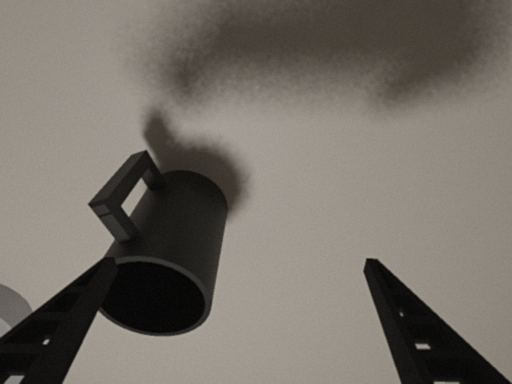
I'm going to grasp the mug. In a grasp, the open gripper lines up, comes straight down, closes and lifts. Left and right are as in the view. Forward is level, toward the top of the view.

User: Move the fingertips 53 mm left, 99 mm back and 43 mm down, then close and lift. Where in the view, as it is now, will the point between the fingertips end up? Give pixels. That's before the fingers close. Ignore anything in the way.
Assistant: (174, 317)

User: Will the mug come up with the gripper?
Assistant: No

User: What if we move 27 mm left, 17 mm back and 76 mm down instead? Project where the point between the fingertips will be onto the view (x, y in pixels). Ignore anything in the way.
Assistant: (207, 198)

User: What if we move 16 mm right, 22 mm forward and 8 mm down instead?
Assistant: (277, 210)

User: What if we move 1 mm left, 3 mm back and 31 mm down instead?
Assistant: (242, 223)

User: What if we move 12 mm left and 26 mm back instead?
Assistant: (214, 304)
